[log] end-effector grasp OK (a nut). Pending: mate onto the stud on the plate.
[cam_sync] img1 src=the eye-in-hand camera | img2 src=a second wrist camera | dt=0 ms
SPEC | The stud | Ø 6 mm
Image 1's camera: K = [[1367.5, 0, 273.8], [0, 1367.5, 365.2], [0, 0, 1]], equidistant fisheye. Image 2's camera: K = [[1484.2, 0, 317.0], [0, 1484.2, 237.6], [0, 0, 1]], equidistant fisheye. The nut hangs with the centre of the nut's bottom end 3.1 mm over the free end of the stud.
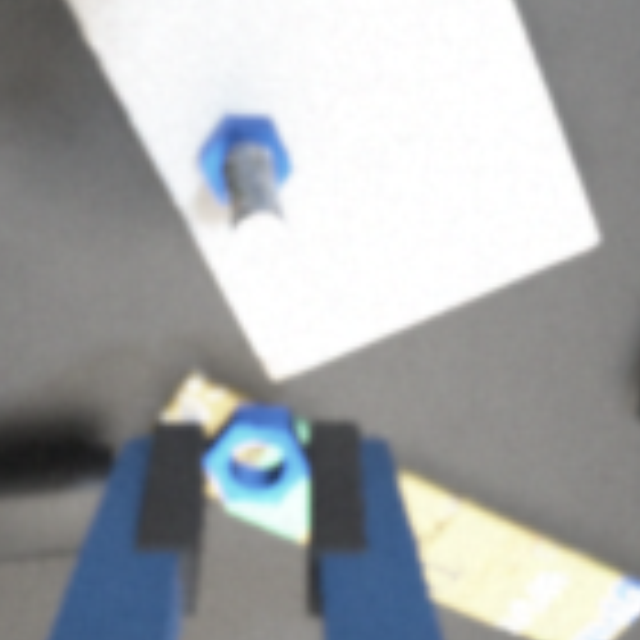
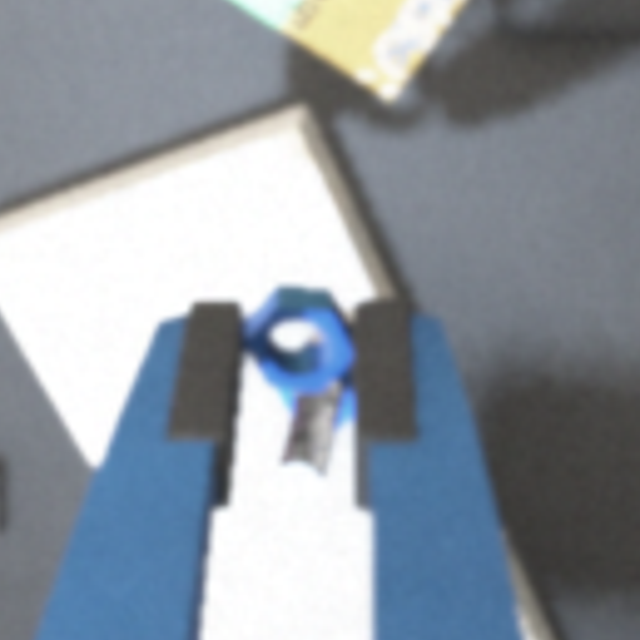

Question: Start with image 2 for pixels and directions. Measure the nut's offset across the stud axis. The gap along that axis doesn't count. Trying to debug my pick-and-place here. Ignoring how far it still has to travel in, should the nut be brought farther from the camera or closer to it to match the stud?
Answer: Farther

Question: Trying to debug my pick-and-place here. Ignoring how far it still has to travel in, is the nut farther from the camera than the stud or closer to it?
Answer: Closer

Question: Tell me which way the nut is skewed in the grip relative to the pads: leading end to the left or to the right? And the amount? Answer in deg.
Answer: 0 deg
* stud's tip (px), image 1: (262, 240)
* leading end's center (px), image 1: (258, 441)
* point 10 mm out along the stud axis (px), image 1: (271, 287)
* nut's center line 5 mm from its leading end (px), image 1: (257, 466)
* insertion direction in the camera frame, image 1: [-0.10, -0.53, 0.84]
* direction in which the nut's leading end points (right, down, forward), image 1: [0.02, -0.50, 0.87]
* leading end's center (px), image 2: (299, 322)
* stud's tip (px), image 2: (297, 486)
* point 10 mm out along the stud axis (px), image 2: (284, 542)
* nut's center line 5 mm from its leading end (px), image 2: (298, 350)
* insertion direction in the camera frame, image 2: [0.13, -0.45, 0.88]
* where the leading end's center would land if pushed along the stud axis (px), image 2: (304, 307)
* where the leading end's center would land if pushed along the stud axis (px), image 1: (256, 425)

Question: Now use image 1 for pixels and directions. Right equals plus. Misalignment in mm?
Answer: -3.9 mm
